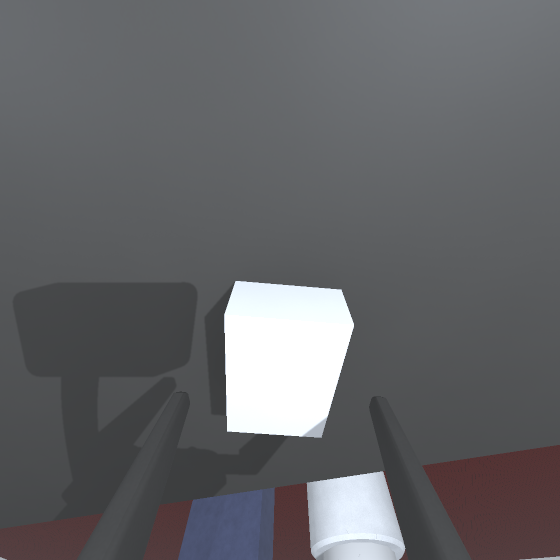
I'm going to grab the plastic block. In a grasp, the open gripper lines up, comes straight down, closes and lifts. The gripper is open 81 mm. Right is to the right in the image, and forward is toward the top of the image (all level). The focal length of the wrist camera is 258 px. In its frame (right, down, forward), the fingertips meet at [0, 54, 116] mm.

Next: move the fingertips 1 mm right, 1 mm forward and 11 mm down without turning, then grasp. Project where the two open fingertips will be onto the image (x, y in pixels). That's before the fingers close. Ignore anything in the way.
[199, 376] and [366, 380]

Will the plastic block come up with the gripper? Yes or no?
Yes

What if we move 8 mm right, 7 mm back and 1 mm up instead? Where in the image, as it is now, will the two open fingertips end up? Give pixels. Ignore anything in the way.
[208, 410] and [385, 414]

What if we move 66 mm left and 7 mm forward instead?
[37, 385] and [221, 390]

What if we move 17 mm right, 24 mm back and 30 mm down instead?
[241, 380] and [378, 383]

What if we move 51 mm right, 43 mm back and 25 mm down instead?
[296, 409] and [429, 413]

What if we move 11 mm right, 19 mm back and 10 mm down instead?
[222, 405] and [379, 409]
